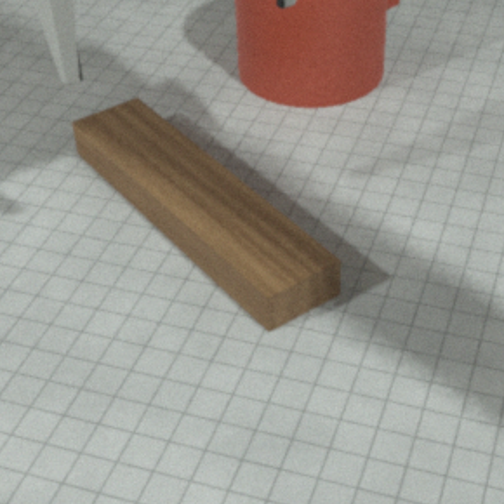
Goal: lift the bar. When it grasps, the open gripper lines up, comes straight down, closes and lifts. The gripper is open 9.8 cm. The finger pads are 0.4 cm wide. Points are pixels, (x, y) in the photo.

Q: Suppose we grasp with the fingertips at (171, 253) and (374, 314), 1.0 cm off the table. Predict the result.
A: It slips out as the fingers close.
